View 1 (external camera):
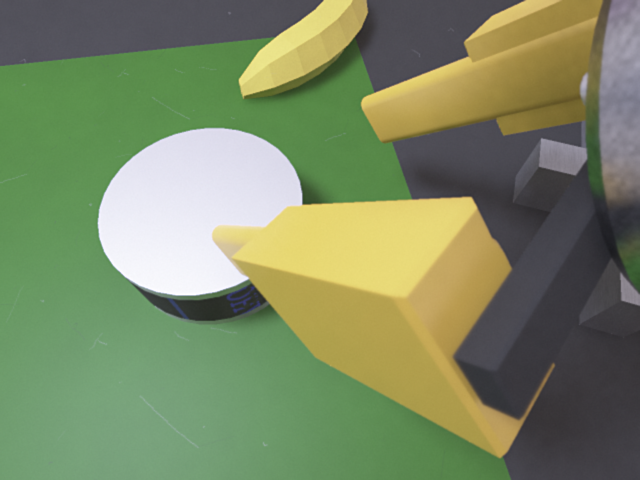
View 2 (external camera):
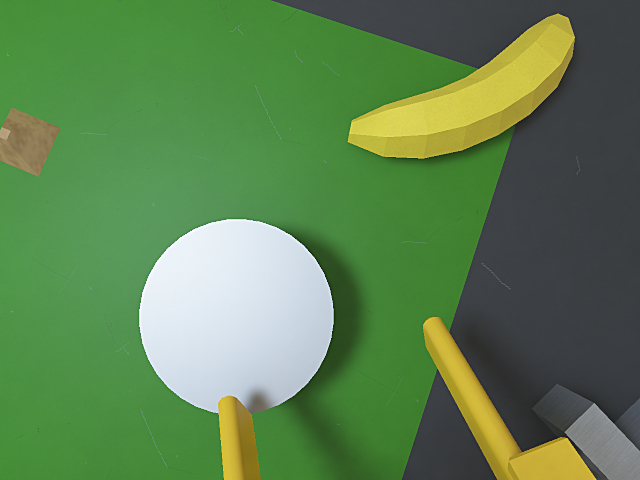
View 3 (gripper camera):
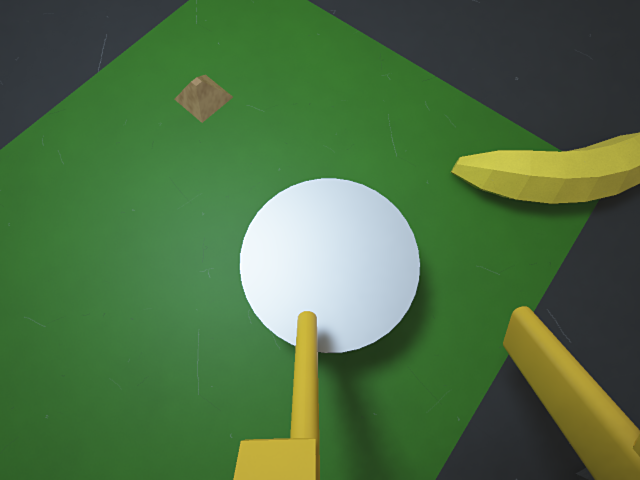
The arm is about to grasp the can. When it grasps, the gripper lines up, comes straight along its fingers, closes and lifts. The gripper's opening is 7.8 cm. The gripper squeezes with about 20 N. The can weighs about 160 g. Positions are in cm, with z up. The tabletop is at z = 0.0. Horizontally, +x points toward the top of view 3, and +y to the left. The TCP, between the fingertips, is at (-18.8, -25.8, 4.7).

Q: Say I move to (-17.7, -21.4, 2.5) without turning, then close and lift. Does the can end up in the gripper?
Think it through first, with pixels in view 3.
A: Open fingertips: (224, 310) and (387, 306)
Their height above the table: 2.5 cm
Way in: a finger hits the can at (396, 323).
Answer: No.

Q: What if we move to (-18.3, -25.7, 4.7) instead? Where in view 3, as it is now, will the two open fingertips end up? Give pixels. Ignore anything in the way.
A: (314, 318) and (500, 314)

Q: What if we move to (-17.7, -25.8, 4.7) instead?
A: (317, 304) and (501, 300)
